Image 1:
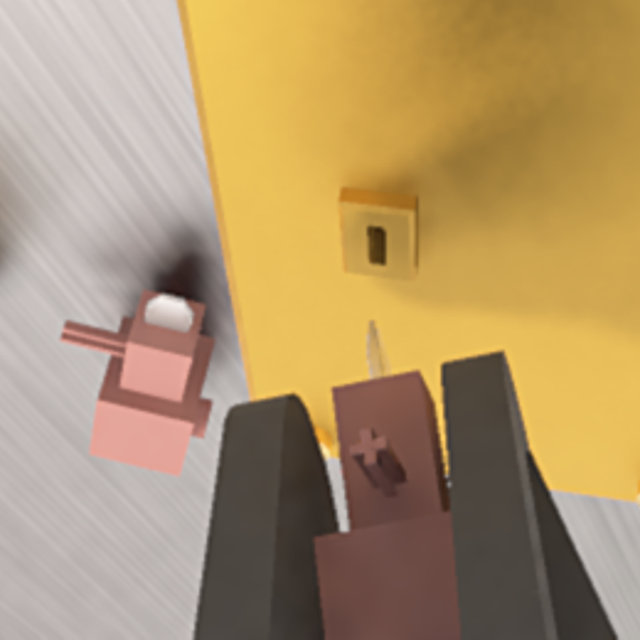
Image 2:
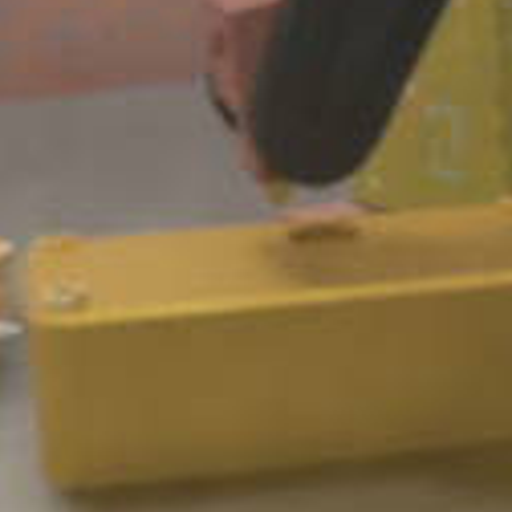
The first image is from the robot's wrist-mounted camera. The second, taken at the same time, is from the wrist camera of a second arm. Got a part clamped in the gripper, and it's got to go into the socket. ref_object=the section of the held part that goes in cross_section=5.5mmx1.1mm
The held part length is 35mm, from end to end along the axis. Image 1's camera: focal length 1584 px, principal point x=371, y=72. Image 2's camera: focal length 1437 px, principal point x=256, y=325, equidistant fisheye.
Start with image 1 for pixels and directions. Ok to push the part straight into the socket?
No. Swing the part's back end 17.6 deg left and 4.3 deg towards the camera, pivoting on its tip. Turn it 9.6 deg clockwise, as seen from its back end. Shift the part 1 mm left and 7 mm towards the camera. Then slide it straight in.
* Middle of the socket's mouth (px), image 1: x=377, y=245
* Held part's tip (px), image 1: x=374, y=326
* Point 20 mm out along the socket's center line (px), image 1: x=333, y=469
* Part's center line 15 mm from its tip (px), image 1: x=399, y=500
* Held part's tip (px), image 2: x=279, y=205
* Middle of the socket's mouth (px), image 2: x=322, y=225
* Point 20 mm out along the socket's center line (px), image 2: x=316, y=97
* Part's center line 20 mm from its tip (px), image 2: x=265, y=87
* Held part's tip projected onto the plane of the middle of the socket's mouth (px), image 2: x=280, y=228
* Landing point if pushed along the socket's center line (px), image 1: x=381, y=288
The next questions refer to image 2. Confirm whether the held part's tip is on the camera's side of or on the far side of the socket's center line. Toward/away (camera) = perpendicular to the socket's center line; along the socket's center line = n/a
Camera's side
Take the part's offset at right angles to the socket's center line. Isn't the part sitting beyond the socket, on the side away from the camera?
No
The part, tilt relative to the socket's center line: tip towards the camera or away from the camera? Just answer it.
Away
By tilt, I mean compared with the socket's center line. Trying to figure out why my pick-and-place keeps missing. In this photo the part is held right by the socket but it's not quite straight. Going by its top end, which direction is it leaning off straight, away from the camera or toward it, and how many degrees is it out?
Toward the camera, 17.9°
